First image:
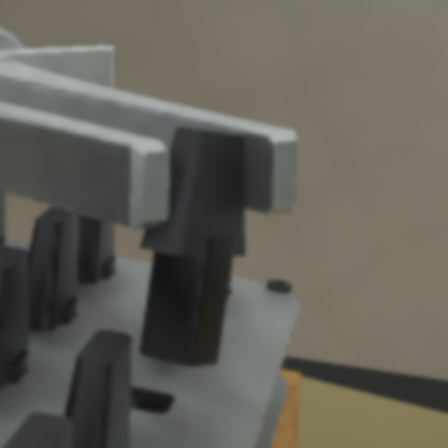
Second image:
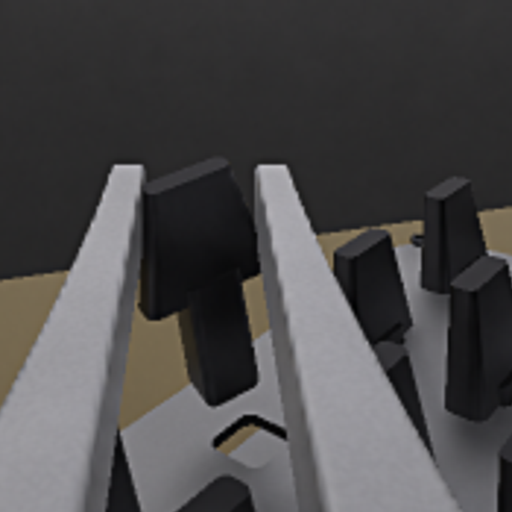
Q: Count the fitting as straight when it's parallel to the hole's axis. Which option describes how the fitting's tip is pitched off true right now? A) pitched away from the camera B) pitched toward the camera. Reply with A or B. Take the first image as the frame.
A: B
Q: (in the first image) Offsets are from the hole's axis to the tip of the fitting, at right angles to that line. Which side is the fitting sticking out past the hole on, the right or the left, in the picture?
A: right
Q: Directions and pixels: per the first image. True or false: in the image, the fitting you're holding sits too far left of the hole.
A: False
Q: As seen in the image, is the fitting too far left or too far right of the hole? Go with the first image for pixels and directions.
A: Too far right
